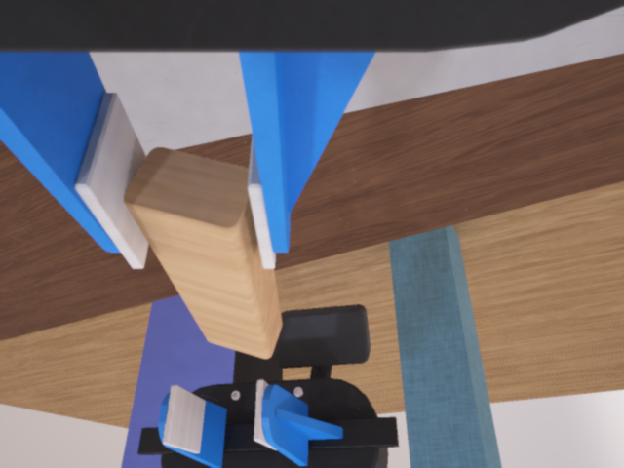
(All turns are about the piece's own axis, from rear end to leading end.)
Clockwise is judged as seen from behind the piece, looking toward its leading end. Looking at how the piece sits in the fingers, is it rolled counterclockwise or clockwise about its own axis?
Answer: Clockwise
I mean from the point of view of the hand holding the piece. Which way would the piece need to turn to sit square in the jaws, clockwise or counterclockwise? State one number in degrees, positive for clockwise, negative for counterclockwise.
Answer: -17
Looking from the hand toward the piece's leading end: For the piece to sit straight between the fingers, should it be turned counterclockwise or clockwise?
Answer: Counterclockwise
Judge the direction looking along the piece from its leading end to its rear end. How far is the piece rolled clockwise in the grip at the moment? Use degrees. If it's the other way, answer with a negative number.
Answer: -17
